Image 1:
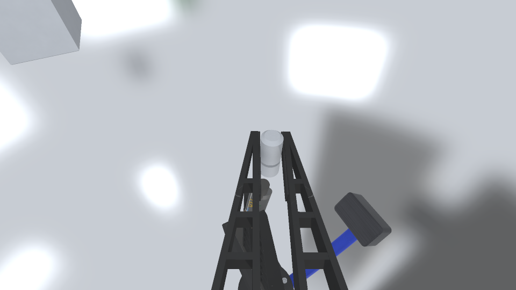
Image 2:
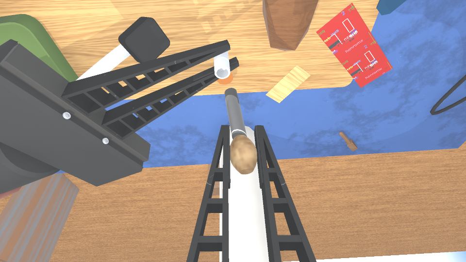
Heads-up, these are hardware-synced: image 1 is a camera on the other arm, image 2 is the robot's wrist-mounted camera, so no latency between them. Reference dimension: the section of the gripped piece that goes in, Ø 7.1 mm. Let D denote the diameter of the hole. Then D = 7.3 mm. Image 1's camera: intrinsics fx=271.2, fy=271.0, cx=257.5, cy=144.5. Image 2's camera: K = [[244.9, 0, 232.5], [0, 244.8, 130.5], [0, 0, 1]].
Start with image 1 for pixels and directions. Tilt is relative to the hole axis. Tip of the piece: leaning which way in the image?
Right
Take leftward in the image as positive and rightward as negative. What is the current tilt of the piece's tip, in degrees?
-7°
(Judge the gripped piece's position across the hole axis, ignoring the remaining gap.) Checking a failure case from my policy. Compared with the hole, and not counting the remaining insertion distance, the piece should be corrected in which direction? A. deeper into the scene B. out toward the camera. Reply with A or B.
B
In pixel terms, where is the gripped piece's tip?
(263, 183)
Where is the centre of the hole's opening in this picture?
(268, 169)
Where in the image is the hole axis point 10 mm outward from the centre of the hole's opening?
(267, 181)
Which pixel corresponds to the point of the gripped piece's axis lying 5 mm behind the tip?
(261, 188)
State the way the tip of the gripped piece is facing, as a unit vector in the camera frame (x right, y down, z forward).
[0.15, -0.63, -0.76]
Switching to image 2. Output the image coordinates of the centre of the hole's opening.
(222, 73)
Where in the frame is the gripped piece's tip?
(230, 91)
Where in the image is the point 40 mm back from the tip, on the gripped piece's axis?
(242, 153)
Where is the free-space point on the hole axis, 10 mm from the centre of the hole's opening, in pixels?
(223, 83)
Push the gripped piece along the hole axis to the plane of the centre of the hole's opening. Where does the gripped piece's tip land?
(228, 72)
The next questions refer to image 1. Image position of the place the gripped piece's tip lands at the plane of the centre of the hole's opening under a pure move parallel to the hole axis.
(265, 164)
